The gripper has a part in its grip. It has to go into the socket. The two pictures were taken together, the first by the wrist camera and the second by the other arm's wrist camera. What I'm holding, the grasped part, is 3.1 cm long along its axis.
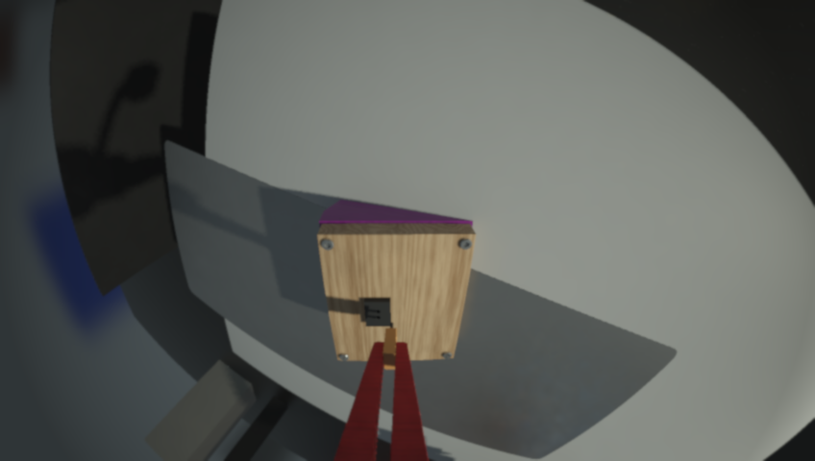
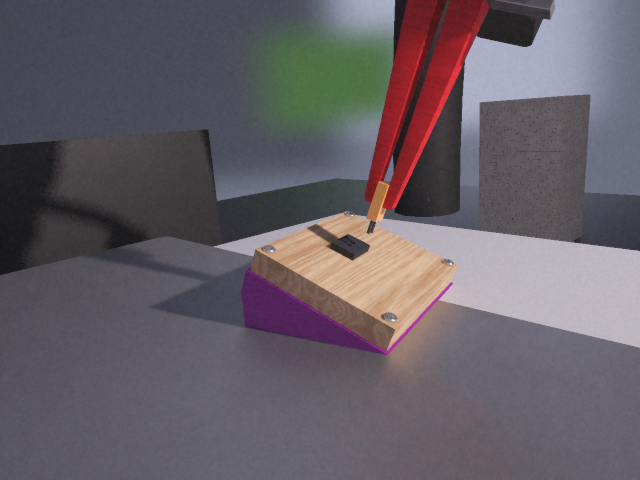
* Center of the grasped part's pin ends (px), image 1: (392, 327)
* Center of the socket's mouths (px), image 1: (377, 314)
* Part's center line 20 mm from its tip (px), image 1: (390, 348)
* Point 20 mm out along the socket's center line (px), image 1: (377, 338)
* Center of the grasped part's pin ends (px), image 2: (369, 233)
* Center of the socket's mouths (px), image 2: (351, 243)
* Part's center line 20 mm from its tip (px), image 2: (380, 200)
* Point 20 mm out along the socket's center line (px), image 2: (361, 214)
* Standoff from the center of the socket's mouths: 11 mm
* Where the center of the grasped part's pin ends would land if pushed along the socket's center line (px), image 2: (363, 249)
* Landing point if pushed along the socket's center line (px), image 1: (391, 314)

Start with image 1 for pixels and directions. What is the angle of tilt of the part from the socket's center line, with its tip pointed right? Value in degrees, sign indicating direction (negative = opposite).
4

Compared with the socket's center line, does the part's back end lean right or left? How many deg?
Left, 4 deg

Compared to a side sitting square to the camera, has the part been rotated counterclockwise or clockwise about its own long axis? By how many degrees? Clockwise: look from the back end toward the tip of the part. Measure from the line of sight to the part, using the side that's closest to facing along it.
Unclear from this view: somewhere between 10 deg clockwise and 19 deg counterclockwise. A closer look or another angle would help.

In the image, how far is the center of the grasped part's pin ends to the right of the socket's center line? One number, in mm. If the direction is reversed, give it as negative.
9

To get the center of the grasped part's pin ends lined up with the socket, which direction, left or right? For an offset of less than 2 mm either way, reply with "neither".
Left

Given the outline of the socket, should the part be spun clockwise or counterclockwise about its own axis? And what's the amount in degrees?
Unclear from this view: somewhere between 21 deg clockwise and 7 deg counterclockwise. I'd look again from closer, or from another side.

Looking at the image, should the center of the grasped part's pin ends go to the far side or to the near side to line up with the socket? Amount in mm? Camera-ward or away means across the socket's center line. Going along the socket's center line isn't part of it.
Far side, 1 mm

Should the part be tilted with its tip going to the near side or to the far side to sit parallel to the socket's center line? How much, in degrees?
Near side, 10 deg
